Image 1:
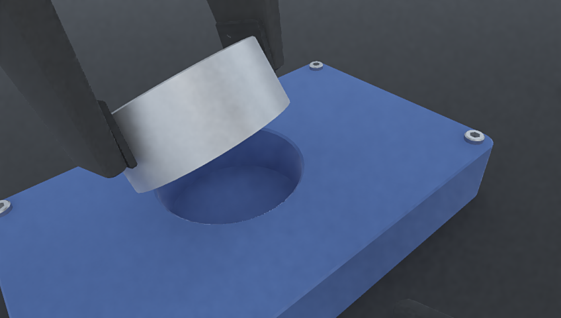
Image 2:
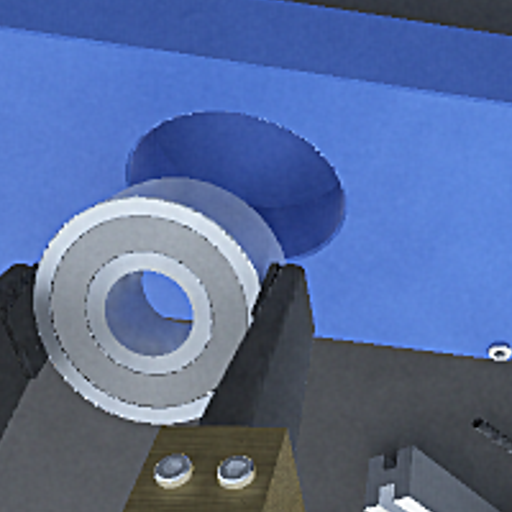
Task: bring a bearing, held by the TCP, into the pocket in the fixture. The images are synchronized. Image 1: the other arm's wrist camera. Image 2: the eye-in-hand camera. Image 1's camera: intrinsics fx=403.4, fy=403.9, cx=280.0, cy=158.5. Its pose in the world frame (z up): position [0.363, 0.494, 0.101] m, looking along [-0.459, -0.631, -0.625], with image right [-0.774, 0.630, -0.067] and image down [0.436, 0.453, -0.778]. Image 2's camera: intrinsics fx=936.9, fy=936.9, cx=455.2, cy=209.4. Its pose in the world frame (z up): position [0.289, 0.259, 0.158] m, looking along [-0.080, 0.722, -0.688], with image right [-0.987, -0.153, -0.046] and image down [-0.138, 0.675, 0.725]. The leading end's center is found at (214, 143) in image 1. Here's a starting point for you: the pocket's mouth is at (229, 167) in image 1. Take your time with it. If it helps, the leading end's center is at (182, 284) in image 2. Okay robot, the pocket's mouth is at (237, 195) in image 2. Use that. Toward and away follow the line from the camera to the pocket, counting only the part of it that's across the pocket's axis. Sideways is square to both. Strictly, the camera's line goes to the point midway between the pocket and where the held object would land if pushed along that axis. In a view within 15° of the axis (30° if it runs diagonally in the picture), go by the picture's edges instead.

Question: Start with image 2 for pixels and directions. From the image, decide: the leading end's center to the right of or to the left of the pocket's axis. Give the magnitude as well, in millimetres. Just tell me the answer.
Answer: Left, 5 mm
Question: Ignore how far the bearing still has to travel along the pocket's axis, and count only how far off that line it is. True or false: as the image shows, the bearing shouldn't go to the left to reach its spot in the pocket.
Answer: True
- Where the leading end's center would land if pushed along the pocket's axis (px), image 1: (224, 194)
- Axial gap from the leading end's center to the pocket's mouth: 18 mm
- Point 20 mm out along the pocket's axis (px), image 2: (216, 267)
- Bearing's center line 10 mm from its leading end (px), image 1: (193, 109)
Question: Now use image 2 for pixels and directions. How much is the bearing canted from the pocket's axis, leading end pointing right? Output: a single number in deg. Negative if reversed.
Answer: 13
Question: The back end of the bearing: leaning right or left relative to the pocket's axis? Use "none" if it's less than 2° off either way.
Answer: Left
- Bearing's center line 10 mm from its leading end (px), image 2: (164, 300)
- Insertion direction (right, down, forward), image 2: [0.05, -0.72, 0.69]
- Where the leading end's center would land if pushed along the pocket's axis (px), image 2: (203, 219)
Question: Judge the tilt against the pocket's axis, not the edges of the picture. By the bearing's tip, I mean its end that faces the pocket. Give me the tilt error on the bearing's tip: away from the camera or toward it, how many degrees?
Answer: Away from the camera, 31°
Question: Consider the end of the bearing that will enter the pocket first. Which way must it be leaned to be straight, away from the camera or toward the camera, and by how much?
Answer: Toward the camera, 31°
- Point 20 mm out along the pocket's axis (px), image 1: (218, 112)
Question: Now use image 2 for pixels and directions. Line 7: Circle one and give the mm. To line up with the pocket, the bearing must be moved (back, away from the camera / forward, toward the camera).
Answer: Forward, toward the camera, 11 mm
